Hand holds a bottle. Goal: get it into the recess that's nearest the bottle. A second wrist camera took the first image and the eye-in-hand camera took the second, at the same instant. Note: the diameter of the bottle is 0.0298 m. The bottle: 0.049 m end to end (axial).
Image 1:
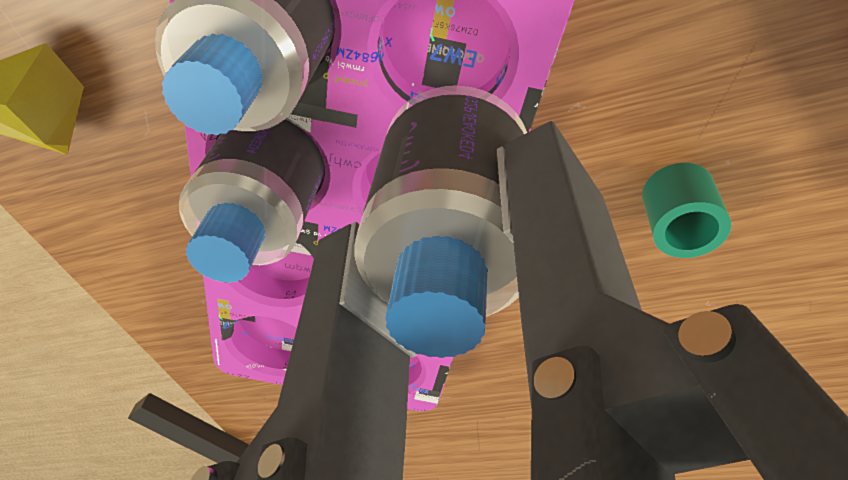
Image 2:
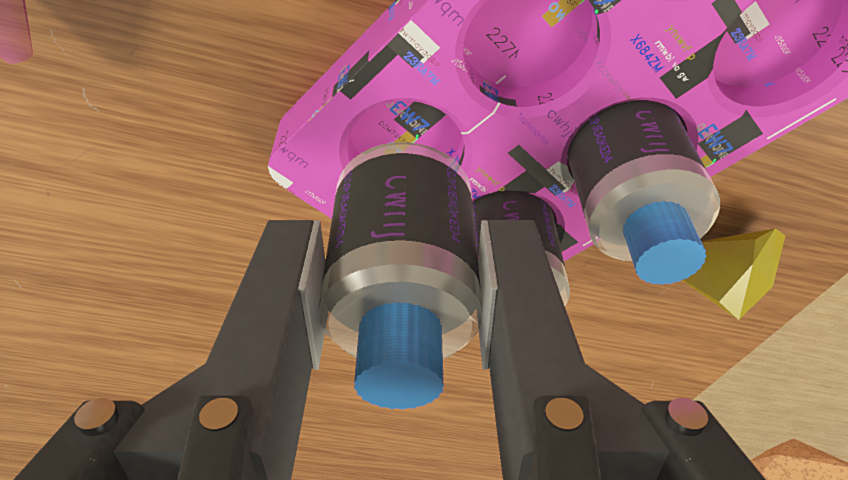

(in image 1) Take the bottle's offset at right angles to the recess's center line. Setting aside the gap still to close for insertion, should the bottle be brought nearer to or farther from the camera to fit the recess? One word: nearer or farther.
nearer
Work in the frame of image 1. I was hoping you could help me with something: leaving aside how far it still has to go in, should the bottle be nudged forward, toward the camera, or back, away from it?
forward
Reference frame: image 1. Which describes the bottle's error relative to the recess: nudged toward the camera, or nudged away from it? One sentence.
It's nudged away from the camera.
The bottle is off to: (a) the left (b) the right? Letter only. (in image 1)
b
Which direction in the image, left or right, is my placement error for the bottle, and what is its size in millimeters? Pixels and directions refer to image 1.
Right, 6.4 mm
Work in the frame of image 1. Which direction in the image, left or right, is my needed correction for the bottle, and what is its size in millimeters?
Left, 6.4 mm
